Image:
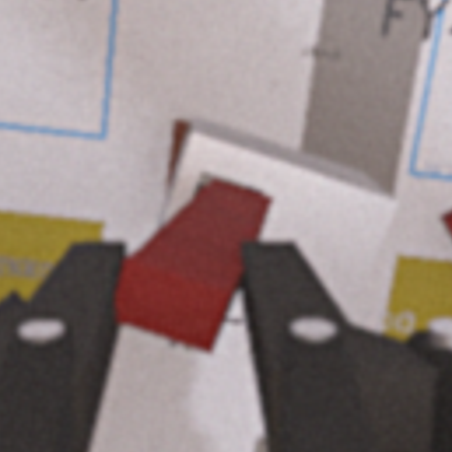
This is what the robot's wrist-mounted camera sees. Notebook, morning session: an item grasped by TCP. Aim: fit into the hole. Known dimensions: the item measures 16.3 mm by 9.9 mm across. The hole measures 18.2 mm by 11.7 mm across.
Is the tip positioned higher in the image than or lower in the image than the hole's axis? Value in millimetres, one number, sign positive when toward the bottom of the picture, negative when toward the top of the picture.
-1

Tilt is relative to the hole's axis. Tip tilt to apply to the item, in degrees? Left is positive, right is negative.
+10°

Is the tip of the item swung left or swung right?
It's swung right.

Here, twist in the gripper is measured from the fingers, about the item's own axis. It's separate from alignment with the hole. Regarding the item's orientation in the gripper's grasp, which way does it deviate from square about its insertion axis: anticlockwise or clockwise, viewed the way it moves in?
Clockwise

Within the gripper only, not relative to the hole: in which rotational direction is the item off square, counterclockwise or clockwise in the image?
Clockwise

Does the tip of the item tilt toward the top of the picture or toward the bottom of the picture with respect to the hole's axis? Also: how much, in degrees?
2 degrees down

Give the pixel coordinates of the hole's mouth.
(226, 200)

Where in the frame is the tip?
(238, 204)

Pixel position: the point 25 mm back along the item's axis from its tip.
(225, 223)

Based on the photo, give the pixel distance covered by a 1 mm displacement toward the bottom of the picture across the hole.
3.6

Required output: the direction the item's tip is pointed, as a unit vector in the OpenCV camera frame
[0.16, -0.22, 0.96]

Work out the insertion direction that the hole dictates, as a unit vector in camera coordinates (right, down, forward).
[-0.01, -0.27, 0.96]

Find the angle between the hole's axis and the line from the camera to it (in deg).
12

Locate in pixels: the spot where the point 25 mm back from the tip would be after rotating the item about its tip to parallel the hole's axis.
(244, 228)

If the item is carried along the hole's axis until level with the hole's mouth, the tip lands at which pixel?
(236, 197)
